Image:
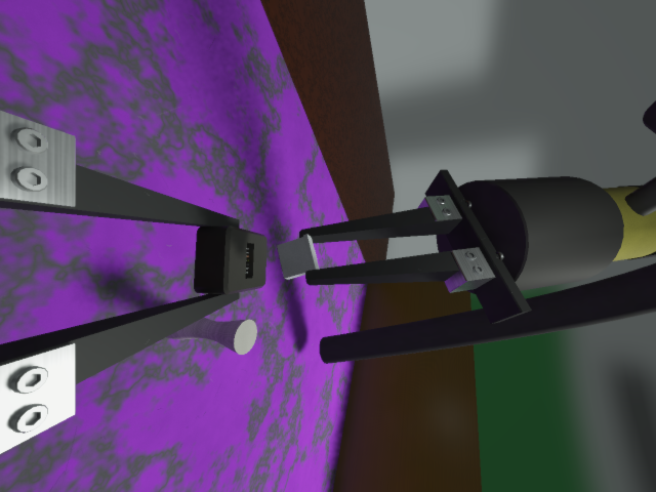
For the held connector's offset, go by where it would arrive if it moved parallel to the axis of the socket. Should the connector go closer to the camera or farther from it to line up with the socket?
Closer

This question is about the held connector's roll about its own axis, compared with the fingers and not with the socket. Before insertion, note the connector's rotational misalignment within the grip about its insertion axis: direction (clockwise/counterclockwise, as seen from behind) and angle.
Counterclockwise, 16°

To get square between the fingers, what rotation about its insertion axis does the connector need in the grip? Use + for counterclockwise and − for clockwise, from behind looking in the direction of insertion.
-16°

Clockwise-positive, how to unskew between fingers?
+16°

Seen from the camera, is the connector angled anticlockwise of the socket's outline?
No

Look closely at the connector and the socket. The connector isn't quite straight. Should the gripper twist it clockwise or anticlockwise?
anticlockwise

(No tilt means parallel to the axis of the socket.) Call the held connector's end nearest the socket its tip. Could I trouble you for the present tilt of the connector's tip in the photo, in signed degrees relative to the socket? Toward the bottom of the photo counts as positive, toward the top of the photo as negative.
+17°
